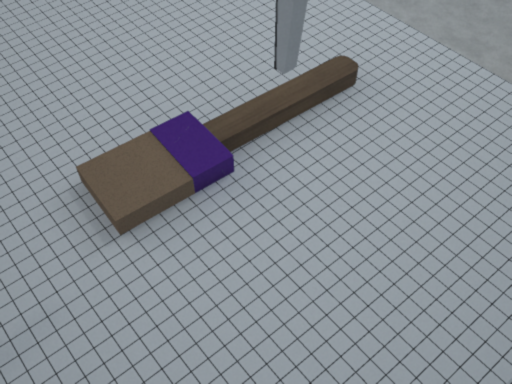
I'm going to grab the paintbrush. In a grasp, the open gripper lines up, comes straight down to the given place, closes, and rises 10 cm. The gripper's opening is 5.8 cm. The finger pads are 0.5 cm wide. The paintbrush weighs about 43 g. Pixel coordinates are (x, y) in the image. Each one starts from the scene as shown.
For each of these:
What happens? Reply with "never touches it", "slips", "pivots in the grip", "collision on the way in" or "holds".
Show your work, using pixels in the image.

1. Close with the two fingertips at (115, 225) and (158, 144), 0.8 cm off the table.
Way in: a finger hits the paintbrush at (156, 137).
Answer: collision on the way in

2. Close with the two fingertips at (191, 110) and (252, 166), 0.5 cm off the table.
Way in: clear.
The fingers overlap it by 0.7 cm from their tips.
Width at the pads: 1.7 cm
Once gripped, the pads press on it head-on.
Weight: about 43 g
Center of mass: (212, 139), 0.5 cm horizontally from the middle of where it's gripped
The pads can hold that.
Answer: holds

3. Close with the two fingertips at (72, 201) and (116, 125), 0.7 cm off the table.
Way in: clear.
The fingers overlap it by 0.5 cm from their tips.
They meet a corner or a slope.
That's too steep for friction to hold.
Answer: slips

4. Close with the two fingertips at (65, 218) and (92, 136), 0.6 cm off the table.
Way in: clear.
The fingers overlap it by 0.6 cm from their tips.
They meet a corner or a slope.
That's too steep for friction to hold.
Answer: slips

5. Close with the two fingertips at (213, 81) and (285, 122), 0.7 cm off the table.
Way in: clear.
The fingers overlap it by 0.5 cm from their tips.
Width at the pads: 1.7 cm
Once gripped, the pads press on it head-on.
Weight: about 43 g
Center of mass: (212, 139), 3.9 cm horizontally from the middle of where it's gripped
The pads can hold that.
Answer: holds
